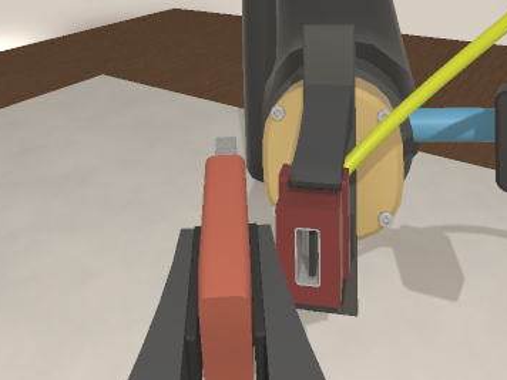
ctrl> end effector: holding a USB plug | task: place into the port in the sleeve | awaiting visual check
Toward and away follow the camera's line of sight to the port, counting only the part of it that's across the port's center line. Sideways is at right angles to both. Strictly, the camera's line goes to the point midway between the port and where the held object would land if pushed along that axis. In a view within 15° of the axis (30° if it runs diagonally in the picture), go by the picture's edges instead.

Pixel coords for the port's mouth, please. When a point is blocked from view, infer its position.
(307, 257)

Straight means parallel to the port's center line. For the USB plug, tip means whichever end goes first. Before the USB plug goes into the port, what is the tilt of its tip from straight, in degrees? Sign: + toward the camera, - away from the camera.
+8°

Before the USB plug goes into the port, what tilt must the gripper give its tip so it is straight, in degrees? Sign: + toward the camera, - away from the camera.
-8°

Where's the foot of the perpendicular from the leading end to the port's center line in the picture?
(306, 265)

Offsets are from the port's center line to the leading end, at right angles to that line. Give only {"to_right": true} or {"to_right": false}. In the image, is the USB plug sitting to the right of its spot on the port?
{"to_right": false}

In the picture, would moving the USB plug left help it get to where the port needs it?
No

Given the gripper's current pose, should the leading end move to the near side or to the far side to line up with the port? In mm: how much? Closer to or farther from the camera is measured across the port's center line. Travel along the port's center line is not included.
14 mm to the far side

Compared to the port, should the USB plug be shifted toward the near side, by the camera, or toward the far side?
Toward the far side, 14 mm.

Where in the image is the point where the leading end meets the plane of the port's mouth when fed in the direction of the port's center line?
(230, 155)

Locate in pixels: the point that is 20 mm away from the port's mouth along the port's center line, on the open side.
(297, 313)

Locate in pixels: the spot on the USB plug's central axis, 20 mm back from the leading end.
(227, 221)

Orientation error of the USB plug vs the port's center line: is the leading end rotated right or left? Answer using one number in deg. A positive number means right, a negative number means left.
-18

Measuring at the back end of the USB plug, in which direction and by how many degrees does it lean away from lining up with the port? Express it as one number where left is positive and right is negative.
-18°

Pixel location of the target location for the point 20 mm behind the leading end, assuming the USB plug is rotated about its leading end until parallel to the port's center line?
(201, 197)

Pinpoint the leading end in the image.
(227, 160)

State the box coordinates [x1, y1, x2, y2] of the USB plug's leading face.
[215, 135, 238, 183]

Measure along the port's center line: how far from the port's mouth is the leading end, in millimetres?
3 mm

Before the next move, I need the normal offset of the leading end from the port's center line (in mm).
28
